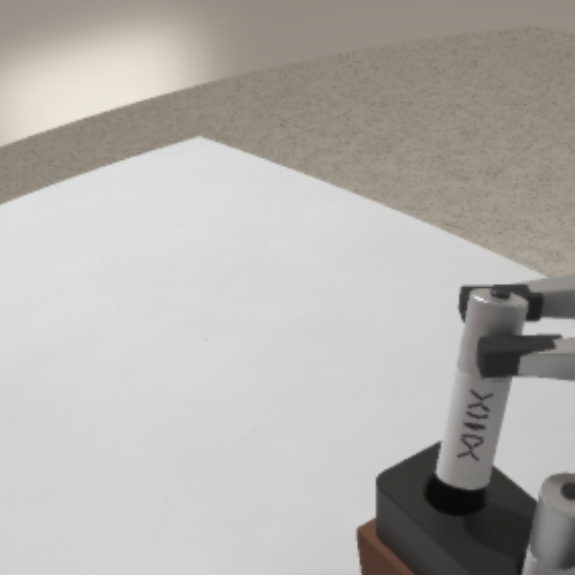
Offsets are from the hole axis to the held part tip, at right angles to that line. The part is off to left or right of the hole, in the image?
Right
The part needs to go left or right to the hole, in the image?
Left
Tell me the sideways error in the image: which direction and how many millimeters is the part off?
Right, 1 mm
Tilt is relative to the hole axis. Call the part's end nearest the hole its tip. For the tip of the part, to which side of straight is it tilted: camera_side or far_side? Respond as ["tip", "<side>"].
["tip", "camera_side"]
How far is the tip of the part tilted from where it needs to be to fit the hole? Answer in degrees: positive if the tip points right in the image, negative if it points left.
-5°
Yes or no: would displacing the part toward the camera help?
No
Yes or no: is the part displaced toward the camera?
Yes
